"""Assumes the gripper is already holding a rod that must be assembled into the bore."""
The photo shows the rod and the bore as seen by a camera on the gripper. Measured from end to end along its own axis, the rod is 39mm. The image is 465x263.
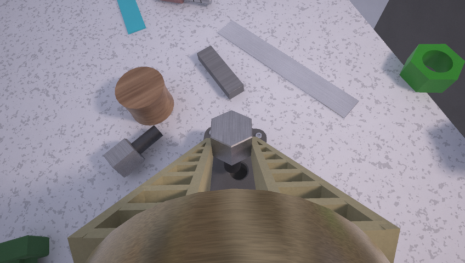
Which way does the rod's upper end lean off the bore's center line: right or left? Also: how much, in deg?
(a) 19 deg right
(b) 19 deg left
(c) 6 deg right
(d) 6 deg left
c
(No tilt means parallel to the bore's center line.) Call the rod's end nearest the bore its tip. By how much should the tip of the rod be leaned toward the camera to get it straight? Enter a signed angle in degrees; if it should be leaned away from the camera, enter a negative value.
-12°
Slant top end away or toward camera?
toward
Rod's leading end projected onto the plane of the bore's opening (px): (233, 169)
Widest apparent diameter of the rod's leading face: 16 px
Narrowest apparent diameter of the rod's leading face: 14 px
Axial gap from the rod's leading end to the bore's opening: 0.72 cm
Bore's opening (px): (238, 170)
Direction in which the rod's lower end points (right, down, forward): [0.01, 0.60, 0.80]
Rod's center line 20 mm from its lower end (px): (231, 147)
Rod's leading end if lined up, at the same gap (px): (237, 167)
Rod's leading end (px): (232, 165)
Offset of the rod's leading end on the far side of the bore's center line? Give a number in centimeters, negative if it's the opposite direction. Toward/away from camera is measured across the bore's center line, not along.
0.16
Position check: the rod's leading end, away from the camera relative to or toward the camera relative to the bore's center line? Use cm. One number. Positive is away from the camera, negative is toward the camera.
0.16
